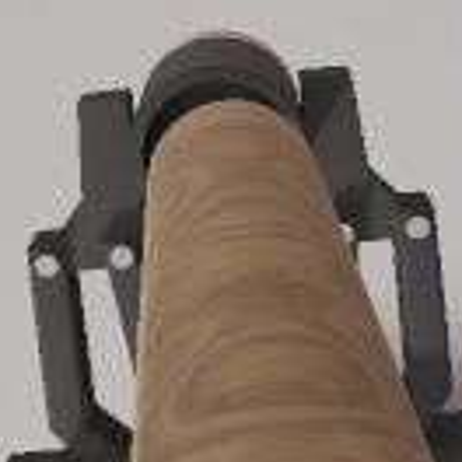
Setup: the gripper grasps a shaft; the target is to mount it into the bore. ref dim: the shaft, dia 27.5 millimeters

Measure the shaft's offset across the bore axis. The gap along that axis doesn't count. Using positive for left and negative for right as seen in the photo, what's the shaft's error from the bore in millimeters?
-2 mm

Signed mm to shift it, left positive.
2 mm

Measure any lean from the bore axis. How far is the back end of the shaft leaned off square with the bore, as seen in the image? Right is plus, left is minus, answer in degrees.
2°

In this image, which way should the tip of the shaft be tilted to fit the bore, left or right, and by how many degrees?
Right, 2 degrees

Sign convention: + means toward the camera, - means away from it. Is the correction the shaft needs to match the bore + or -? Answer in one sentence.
The correction is -.

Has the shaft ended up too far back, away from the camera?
No
